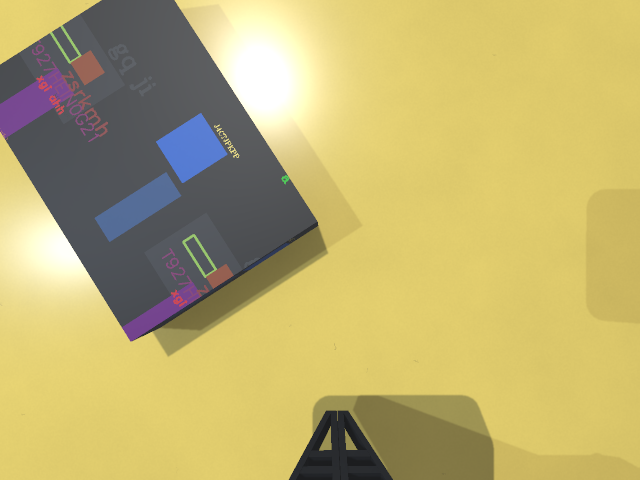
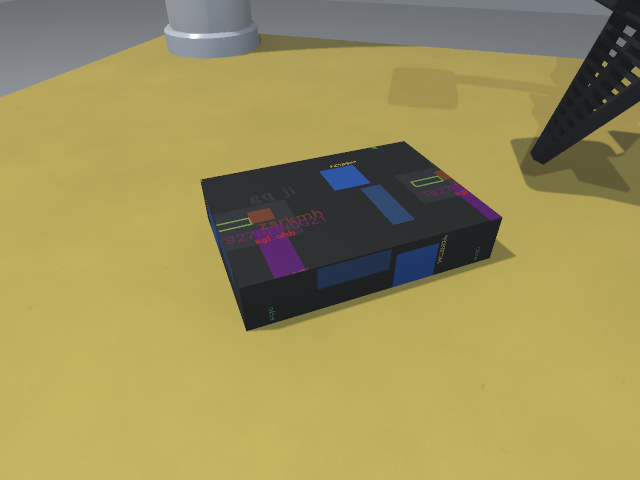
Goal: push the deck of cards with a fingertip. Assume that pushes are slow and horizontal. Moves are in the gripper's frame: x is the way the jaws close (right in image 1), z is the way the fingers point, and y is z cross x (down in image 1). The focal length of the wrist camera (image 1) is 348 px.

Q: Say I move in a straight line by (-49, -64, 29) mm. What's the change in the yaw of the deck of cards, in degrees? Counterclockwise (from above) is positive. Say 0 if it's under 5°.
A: 0
